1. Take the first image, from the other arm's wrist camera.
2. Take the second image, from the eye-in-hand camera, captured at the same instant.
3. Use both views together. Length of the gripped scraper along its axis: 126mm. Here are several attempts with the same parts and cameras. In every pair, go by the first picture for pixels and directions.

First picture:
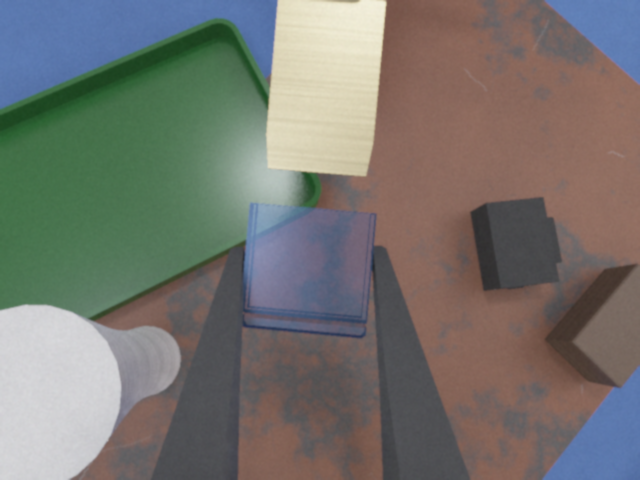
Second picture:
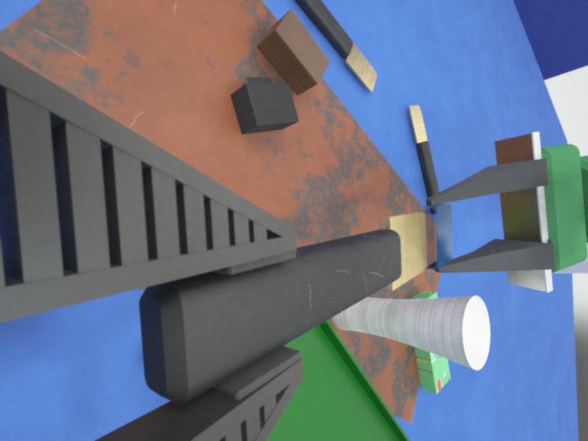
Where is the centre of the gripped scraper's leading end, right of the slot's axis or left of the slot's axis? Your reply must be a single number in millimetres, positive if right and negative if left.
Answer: 0.0
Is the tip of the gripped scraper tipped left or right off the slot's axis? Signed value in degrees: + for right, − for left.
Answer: 0
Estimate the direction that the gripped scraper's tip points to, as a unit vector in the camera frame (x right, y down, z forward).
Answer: [-0.09, 1.00, 0.01]

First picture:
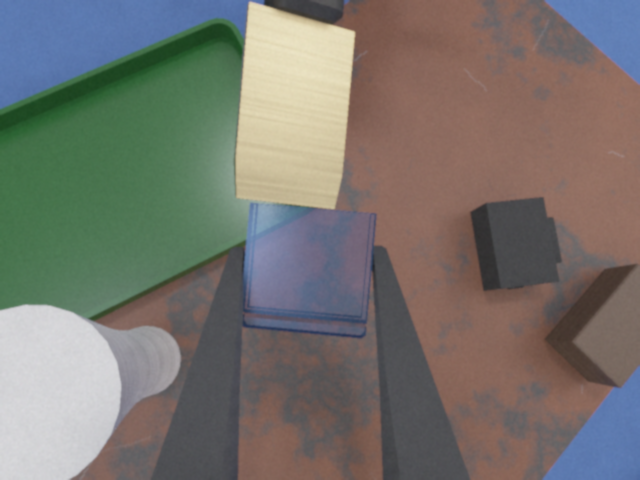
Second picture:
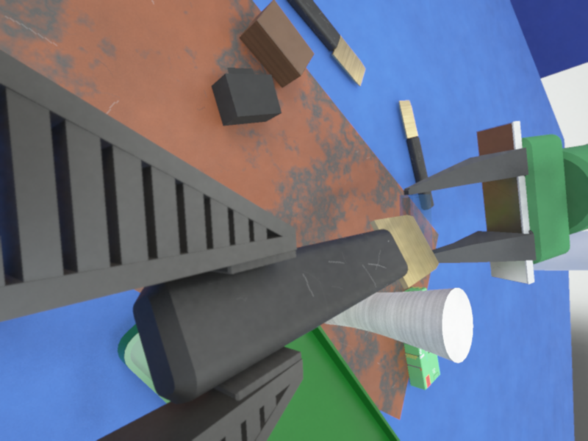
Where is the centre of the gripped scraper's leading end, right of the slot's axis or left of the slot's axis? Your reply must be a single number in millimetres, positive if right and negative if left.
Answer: -6.3
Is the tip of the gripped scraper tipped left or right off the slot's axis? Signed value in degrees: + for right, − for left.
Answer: 0
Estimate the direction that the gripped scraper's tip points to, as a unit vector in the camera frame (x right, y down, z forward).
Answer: [-0.09, 1.00, 0.01]
